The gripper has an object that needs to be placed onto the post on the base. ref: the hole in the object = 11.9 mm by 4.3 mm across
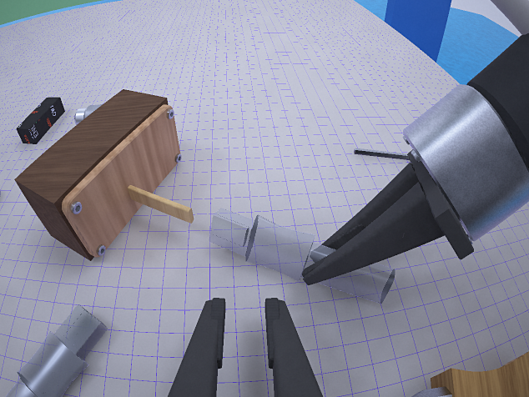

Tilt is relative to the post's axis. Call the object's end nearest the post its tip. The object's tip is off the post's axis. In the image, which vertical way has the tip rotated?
Up
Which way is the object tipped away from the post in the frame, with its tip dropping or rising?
rising
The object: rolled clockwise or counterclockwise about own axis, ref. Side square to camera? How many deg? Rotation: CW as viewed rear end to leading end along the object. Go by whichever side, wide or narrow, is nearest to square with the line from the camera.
33.3° counterclockwise
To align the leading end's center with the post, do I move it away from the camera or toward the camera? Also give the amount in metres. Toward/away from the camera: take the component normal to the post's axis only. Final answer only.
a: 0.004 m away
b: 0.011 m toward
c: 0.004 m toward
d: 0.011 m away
c
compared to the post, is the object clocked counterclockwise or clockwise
clockwise
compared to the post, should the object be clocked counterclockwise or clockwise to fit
counterclockwise
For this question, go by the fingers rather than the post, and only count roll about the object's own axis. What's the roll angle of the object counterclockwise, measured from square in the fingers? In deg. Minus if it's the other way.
0.0
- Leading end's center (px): x=215, y=224
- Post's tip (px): x=191, y=215
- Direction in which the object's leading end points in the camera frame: [-0.90, -0.29, 0.32]
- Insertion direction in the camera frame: [-0.92, -0.26, 0.30]
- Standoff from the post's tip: 0.014 m
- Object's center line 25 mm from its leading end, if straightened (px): x=257, y=239
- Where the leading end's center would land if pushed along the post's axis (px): x=193, y=216
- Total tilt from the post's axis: 2.1°
